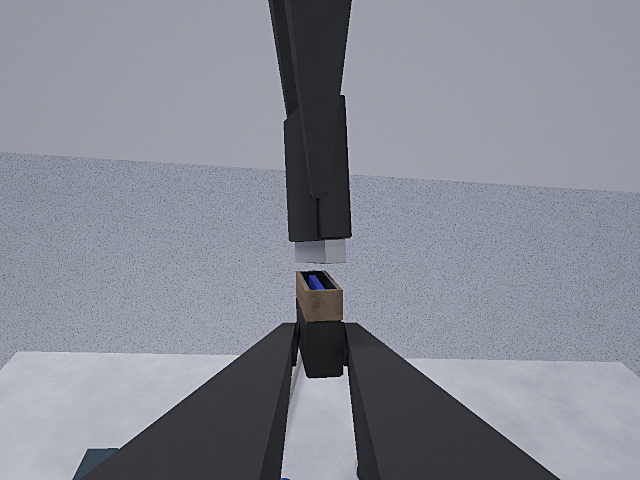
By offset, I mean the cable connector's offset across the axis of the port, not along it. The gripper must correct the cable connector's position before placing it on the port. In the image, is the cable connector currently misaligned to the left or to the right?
To the right
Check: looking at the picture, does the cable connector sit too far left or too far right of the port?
Too far right
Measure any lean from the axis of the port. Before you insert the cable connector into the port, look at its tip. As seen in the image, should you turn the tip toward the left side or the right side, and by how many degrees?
The left side, 2 degrees
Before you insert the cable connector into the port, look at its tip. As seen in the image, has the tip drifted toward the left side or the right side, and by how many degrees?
The right side, 2 degrees
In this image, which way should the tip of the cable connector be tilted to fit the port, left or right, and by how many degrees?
Left, 2 degrees
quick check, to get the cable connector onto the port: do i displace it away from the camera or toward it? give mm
toward the camera, 10.0 mm
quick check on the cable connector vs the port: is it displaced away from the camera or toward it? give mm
away from the camera, 10.0 mm
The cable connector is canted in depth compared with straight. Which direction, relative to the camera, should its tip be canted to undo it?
Away from the camera
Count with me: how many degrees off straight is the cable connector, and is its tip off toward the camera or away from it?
6 degrees, toward the camera.
